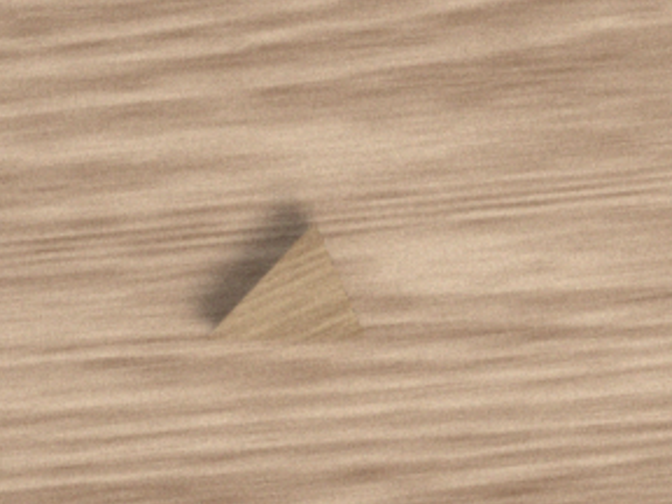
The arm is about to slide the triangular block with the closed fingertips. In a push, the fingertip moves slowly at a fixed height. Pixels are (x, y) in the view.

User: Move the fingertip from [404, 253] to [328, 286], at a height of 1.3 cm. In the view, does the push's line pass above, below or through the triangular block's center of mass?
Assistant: Through it

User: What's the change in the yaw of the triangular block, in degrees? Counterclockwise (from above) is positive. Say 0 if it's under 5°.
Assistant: 0
